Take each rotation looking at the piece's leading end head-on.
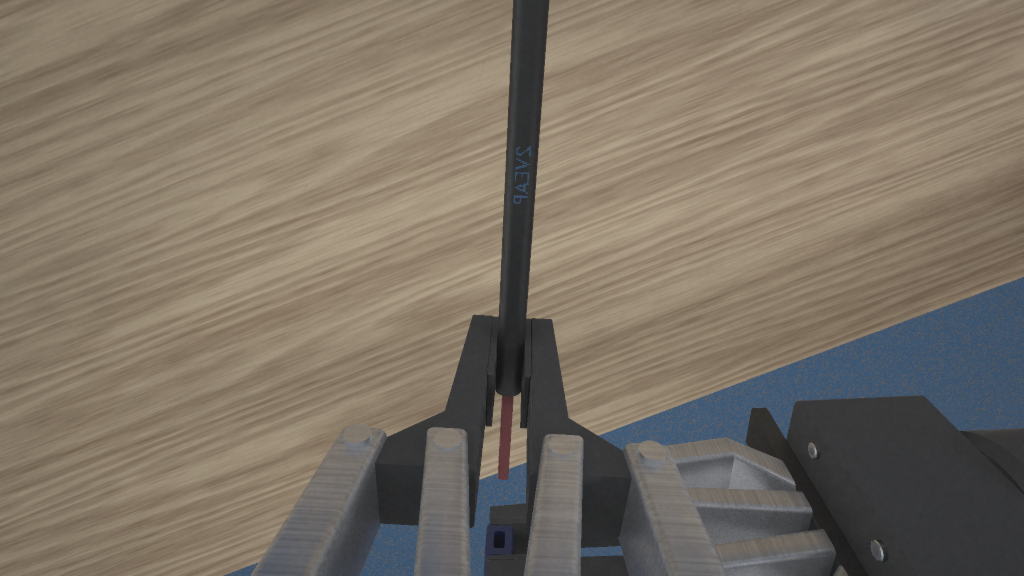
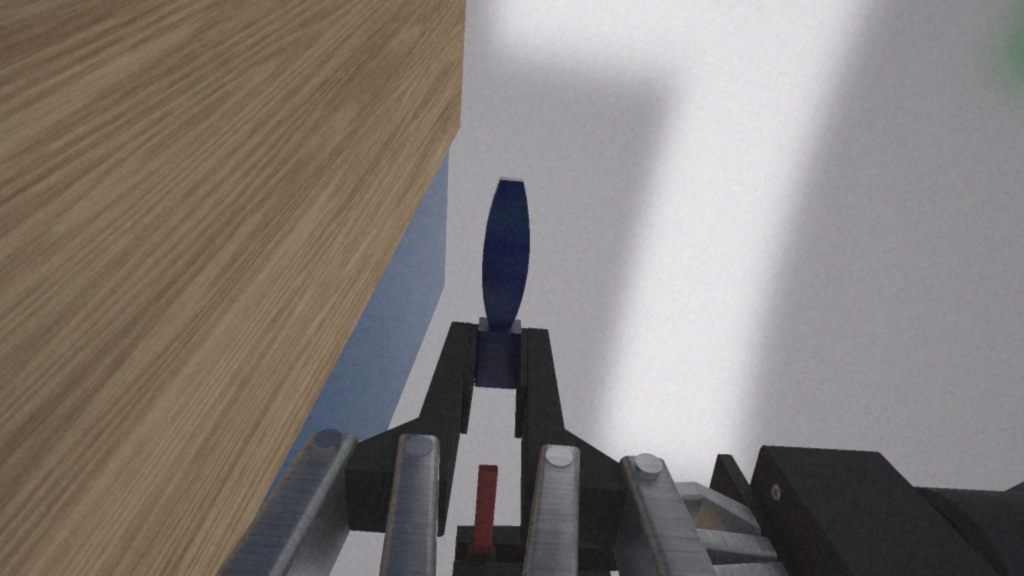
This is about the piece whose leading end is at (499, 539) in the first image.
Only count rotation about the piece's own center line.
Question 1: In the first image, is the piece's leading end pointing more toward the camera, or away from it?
Toward
